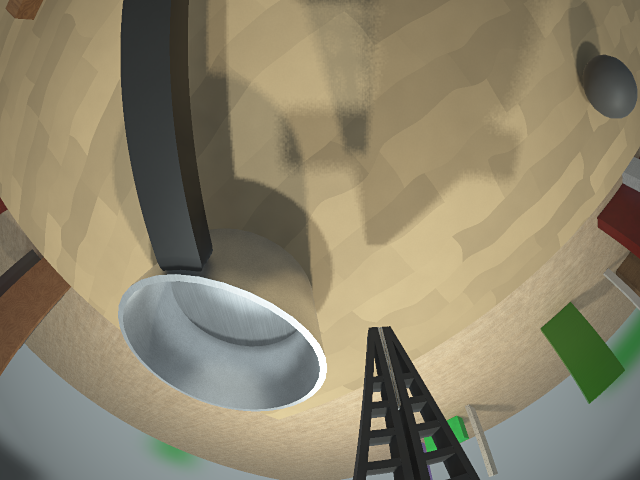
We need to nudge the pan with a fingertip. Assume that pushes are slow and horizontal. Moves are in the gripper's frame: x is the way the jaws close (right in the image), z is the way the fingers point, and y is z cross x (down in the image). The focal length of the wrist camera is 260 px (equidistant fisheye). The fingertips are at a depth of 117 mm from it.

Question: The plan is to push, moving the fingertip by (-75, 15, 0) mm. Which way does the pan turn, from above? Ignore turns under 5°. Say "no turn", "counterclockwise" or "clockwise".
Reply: no turn

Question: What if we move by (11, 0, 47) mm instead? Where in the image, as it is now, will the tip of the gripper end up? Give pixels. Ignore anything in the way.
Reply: (381, 273)

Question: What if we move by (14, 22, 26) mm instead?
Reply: (388, 322)

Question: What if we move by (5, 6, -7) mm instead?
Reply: (390, 349)

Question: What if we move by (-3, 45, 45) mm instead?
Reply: (353, 326)

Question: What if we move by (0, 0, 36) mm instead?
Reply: (367, 285)

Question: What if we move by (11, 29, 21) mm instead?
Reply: (383, 335)

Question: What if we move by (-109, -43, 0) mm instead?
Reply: (136, 252)
